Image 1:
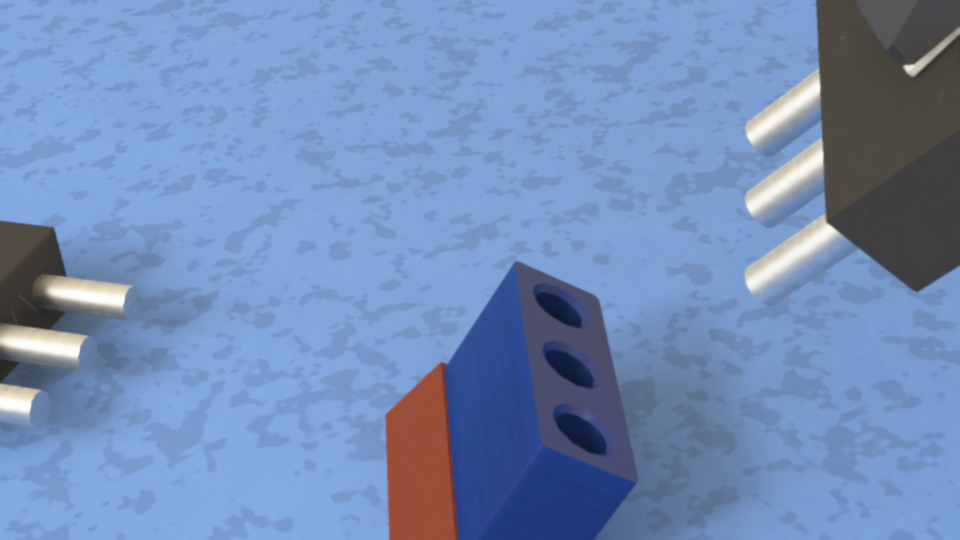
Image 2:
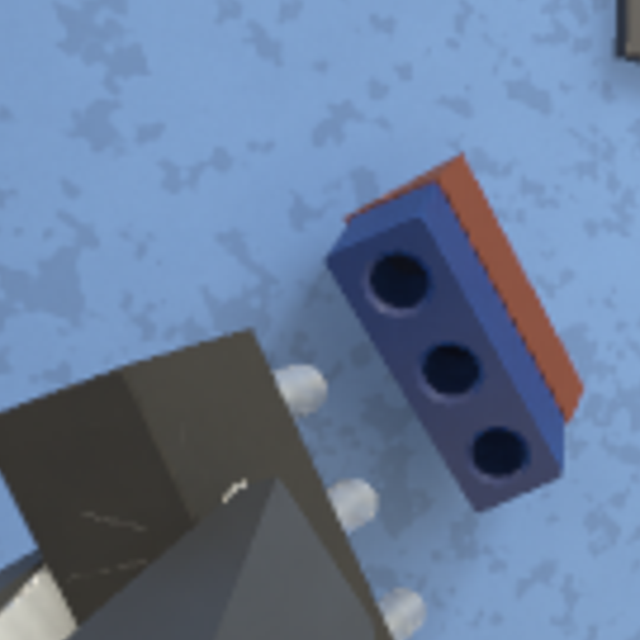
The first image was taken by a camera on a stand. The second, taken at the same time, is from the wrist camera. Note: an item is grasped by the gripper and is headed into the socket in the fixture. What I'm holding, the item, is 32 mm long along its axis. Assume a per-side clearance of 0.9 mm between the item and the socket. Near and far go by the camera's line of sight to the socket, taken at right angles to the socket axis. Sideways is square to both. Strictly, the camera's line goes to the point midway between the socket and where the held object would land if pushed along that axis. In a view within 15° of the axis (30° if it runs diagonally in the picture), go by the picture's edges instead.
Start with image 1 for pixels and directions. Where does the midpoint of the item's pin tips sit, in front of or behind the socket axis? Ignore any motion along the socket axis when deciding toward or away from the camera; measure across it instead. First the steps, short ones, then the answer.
Image 1: leading end at (760, 209), socket at (572, 364)
Image 2: leading end at (354, 501), socket at (450, 373)
Let g be the gap along the axis, d the offset away from image 1's camera, and s the offset to the right in image 1
s ≈ 6.9 mm
In image 1 it looks 25.4 mm out along the axis: 0.89 g + 0.46 d - 0.01 s = 25.4
In image 2 it looks 14.5 mm out along the axis: 0.36 g + 0.9 d + 0.23 s = 14.5
Solving: g = 26.7 mm, d = 3.7 mm
=> behind

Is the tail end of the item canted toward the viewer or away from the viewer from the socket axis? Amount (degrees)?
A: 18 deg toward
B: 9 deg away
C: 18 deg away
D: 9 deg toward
D

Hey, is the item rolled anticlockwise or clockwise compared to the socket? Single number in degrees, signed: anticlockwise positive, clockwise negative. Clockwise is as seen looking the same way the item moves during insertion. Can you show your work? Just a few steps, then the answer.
Across its leading end, its midline runs from (746, 198) to (774, 220)
Matched to the socket, that would run from (746, 199) to (774, 219)
So it's rolled about 2° clockwise
=> -2

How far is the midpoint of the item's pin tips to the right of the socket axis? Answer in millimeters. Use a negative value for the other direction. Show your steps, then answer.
Leading end at (760, 209), socket at (572, 364)
Gap along the axis ≈ 26.9 mm
Pushed straight in, it lands at (629, 388)
Its miss has a component of 60.7 px to the right
Scale that way ≈ 8.78 px/mm
Offset = 60.7 / 8.78 = 6.9 mm
=> +6.9

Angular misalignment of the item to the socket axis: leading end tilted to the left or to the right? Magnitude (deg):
left, 16 deg

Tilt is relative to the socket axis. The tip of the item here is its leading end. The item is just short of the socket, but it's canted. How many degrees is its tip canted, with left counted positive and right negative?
+16°
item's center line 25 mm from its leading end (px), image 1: (943, 78)
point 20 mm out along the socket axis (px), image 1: (666, 230)
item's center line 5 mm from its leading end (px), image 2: (330, 516)
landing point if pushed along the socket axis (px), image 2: (390, 399)

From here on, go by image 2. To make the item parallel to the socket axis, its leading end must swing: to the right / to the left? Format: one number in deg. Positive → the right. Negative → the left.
-18

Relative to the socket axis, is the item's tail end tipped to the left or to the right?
left
